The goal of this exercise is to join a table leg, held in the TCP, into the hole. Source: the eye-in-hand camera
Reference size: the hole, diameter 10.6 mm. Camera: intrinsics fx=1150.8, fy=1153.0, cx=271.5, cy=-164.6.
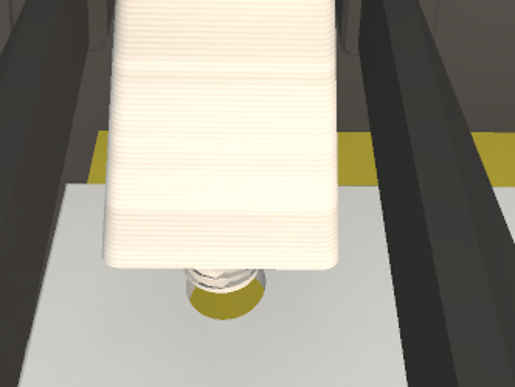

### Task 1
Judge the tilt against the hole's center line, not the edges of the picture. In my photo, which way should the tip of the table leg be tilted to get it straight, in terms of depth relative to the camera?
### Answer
Away from the camera
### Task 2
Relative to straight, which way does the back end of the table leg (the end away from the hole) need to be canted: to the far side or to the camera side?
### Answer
Camera side
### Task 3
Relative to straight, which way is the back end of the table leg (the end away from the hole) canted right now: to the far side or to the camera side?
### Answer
Far side
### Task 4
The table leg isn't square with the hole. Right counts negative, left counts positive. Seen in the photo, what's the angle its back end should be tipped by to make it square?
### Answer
6°
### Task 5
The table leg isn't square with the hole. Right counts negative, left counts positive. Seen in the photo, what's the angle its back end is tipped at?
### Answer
-6°
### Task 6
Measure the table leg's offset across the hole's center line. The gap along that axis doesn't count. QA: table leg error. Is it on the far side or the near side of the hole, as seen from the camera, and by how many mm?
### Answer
Near side, 2.1 mm
